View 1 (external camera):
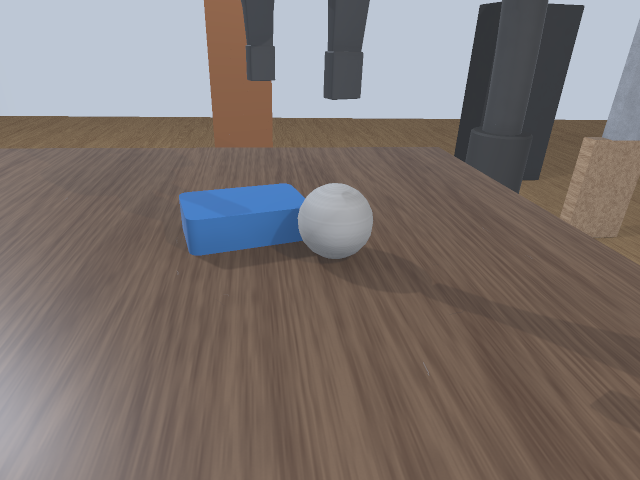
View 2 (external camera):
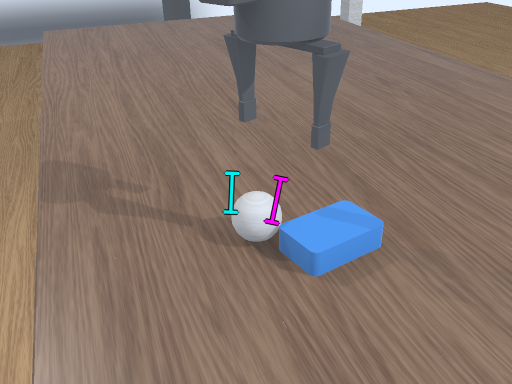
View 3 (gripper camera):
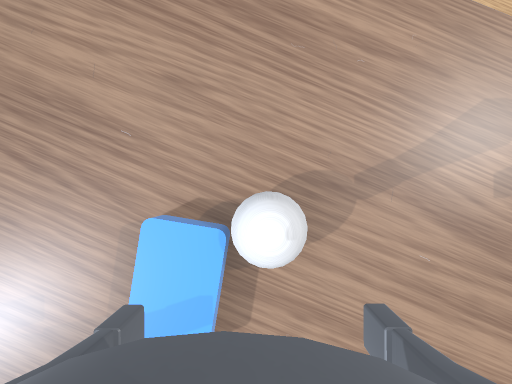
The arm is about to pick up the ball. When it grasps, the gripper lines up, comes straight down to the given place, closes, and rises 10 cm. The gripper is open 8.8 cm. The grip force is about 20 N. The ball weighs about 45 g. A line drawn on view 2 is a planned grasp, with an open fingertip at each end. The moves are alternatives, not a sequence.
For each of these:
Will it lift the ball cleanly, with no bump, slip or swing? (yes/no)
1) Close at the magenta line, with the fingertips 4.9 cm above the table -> no
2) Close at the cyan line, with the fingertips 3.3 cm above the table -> no
